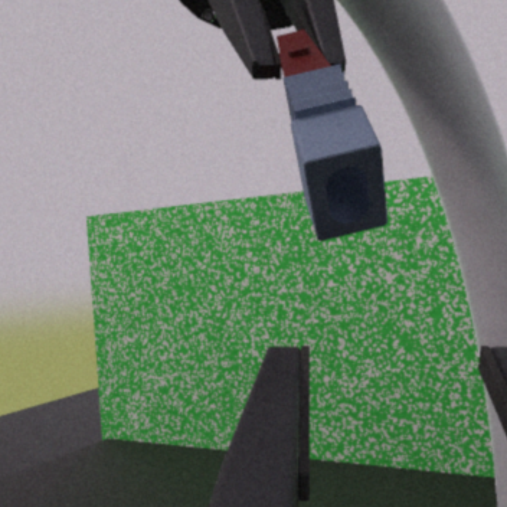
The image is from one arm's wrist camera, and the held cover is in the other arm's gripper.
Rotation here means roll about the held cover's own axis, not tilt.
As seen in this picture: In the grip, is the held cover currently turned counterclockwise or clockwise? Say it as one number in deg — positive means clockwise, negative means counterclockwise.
-13.1
